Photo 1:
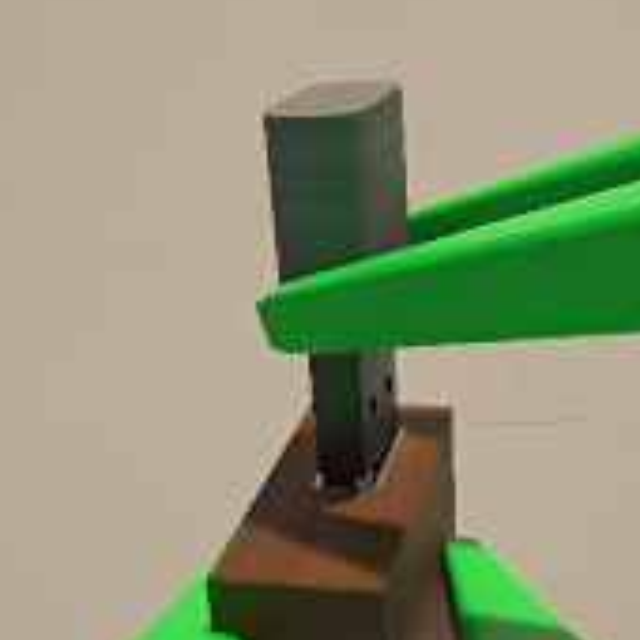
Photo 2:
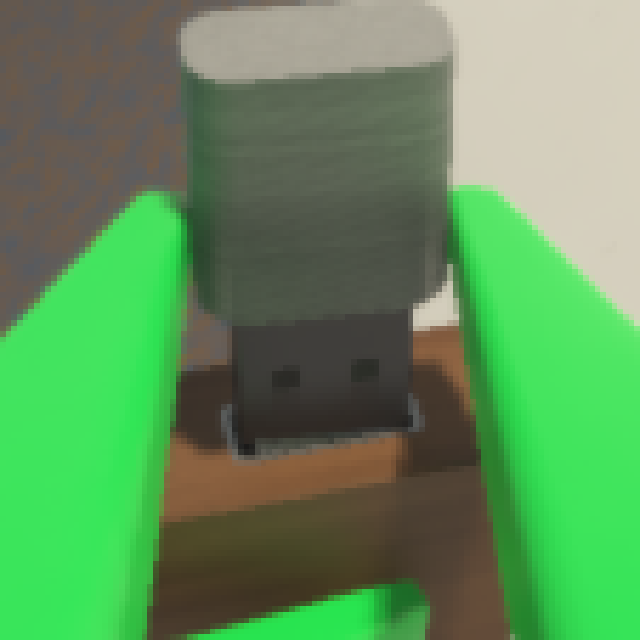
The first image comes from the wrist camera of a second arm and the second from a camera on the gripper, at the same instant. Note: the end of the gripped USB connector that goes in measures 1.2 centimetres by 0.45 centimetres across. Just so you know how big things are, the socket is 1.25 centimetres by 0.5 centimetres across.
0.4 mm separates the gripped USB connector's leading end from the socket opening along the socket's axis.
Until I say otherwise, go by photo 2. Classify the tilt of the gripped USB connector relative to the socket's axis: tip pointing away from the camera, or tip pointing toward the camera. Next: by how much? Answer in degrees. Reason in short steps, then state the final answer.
If it were straight, the gripped USB connector would be seen about 46° from end-on
It's seen about 48° from end-on
Its back end leans 48 - 46 = 2° away from the camera, so its tip points toward the camera
Answer: Toward, 2°

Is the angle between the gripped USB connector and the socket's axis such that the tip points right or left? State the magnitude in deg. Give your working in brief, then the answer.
Tip at (321, 414)
30 mm back along its center line: (317, 49)
If it were straight, that would be at (301, 58)
The difference has a component of 16.7 px right
At about 16.6 px/mm, that's 16.7 / 16.6 = 1.0 mm
Its back end leans asin(1.0 / 30) = 2° that way, so its tip points left
Answer: Left, 2°

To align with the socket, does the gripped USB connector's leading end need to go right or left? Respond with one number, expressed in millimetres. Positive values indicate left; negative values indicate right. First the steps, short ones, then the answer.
Tip at (321, 414), socket at (321, 419)
Gap along the axis ≈ 0.4 mm
Pushed straight in, it lands at (321, 418)
Its miss has a component of 0.1 px left
Scale that way ≈ 14.31 px/mm
Offset = 0.1 / 14.31 = 0.0 mm
Answer: 0.0

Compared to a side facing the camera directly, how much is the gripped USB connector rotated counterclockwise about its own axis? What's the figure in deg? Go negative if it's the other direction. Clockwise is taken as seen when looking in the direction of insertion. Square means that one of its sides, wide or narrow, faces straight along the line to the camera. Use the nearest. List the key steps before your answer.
Across its tip, its midline runs from (235, 424) to (405, 405)
Square to the camera, that would run from (234, 415) to (406, 413)
So it's rolled about 8° counterclockwise
Answer: 8

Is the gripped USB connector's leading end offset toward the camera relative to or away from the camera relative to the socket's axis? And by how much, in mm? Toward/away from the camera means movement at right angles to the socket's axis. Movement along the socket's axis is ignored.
0.0 mm

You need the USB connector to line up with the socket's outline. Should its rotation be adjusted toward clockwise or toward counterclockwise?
It should be adjusted toward counterclockwise.

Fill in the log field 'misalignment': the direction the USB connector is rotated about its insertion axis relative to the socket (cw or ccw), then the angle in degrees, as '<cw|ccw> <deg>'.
cw 4

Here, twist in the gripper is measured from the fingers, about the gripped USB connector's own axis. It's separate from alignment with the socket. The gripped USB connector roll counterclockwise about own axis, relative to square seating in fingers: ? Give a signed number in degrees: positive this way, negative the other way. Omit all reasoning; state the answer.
8
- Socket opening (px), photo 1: (360, 456)
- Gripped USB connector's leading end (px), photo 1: (360, 452)
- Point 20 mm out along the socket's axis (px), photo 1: (348, 241)
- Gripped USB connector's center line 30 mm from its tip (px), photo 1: (335, 108)
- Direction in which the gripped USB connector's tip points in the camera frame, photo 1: [0.06, 0.87, 0.50]
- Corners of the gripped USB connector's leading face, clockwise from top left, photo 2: (231, 403), (399, 384), (411, 426), (239, 446)
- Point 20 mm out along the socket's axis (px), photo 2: (308, 194)
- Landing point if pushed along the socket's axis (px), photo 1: (360, 456)
